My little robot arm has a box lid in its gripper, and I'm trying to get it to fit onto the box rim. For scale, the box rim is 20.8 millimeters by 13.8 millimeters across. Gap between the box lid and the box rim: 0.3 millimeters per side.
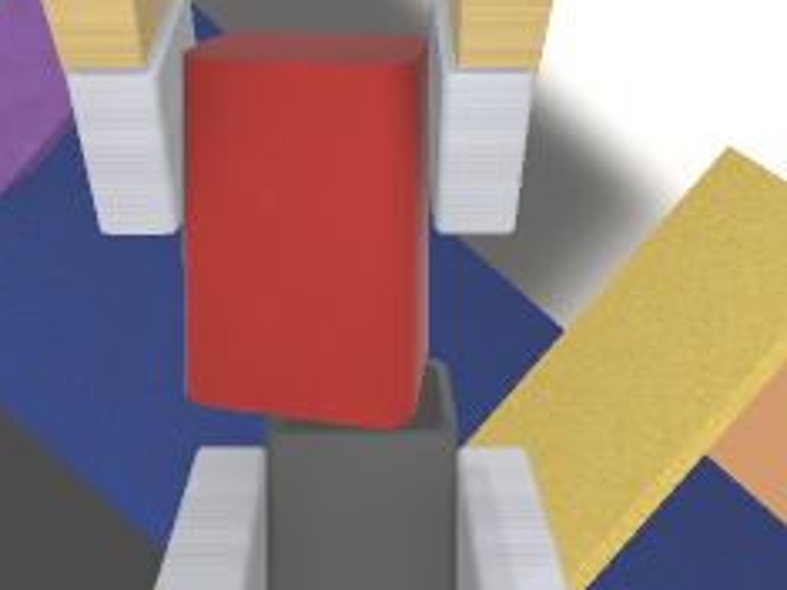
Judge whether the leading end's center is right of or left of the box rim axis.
left

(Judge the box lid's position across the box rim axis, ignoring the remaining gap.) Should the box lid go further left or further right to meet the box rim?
right

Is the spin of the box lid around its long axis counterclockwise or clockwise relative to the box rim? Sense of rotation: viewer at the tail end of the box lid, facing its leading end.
clockwise

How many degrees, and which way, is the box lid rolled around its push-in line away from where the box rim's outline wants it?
11° clockwise.

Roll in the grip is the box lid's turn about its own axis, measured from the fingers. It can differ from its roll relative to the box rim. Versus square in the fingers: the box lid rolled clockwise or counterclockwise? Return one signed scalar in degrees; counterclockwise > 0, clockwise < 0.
-11

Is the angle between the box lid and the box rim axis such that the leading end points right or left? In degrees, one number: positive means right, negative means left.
0

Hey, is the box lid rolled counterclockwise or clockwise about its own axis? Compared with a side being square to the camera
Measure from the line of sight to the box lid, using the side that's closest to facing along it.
clockwise

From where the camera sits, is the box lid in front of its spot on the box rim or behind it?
in front

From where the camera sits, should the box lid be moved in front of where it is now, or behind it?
behind
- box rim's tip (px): (361, 393)
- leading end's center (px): (310, 367)
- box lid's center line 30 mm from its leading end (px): (310, 86)
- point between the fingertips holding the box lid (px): (311, 174)
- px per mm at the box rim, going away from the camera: 5.4
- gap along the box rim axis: 7.0 mm
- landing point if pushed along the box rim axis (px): (311, 433)
